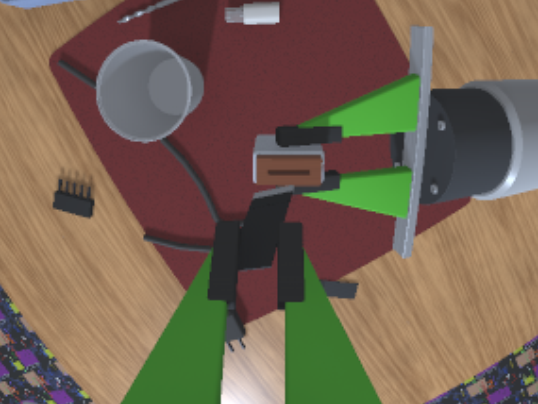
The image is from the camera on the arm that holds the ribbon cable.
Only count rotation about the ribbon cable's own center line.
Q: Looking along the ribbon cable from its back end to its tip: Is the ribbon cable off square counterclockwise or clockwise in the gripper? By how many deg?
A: counterclockwise, 24°
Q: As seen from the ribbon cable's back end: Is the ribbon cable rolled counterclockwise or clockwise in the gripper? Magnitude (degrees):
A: counterclockwise, 24°
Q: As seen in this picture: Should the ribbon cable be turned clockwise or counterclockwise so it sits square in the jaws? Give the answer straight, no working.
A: clockwise
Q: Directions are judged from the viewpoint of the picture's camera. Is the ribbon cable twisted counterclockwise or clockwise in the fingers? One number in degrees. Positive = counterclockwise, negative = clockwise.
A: 24
